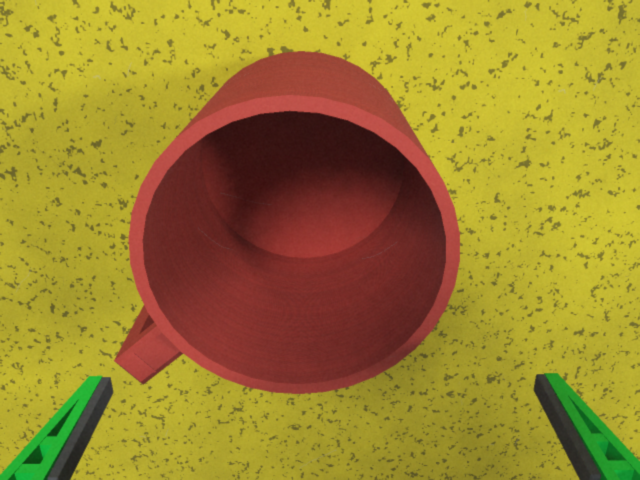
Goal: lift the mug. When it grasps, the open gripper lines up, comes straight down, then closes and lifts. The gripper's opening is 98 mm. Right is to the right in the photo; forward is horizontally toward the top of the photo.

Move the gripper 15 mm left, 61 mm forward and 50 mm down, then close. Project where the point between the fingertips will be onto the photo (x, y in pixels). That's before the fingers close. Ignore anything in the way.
[268, 79]

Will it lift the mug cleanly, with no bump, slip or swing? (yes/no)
no
